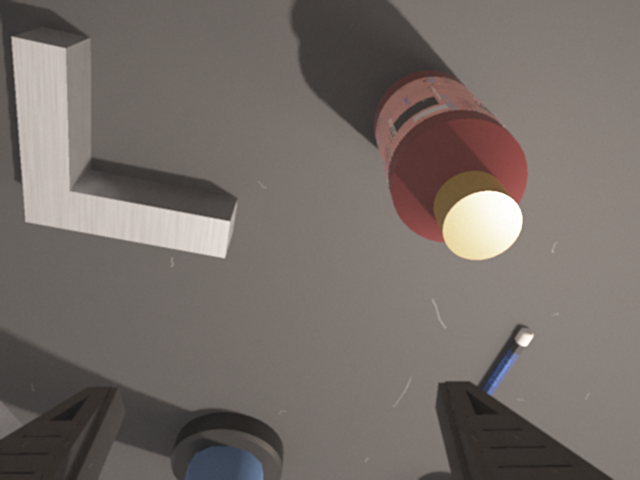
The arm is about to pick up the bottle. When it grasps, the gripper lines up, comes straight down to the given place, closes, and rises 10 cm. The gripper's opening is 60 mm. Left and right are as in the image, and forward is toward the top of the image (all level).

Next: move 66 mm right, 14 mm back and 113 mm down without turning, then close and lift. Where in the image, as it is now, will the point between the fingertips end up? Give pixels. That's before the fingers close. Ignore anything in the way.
(468, 204)

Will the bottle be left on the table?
No.
